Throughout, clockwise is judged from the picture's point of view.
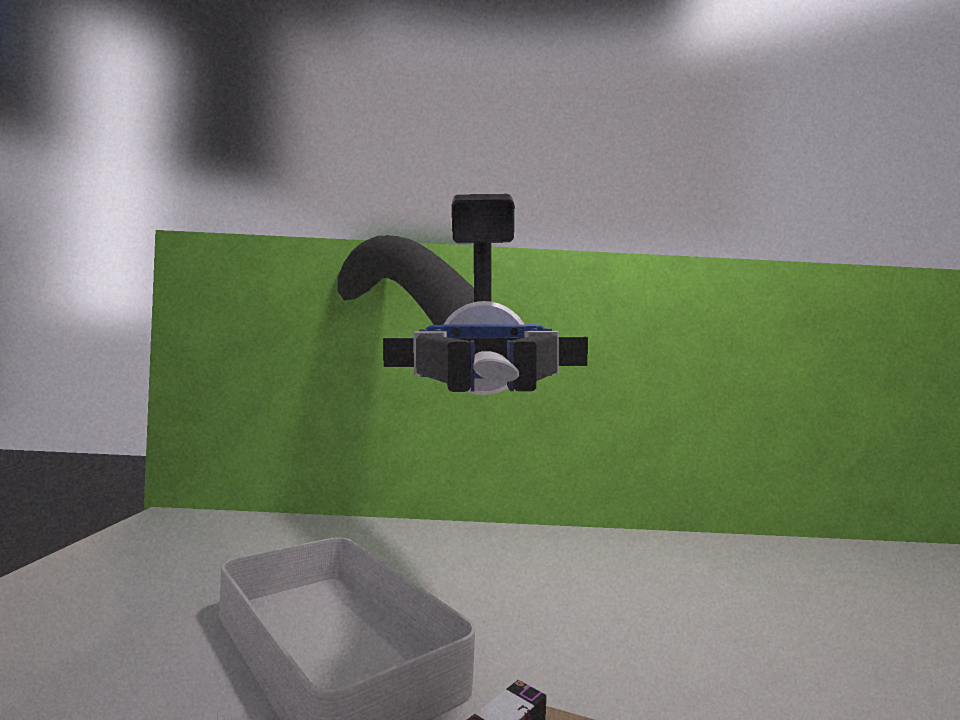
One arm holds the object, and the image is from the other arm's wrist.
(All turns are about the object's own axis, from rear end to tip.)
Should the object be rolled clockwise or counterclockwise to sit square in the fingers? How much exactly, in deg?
Counterclockwise, 11 degrees
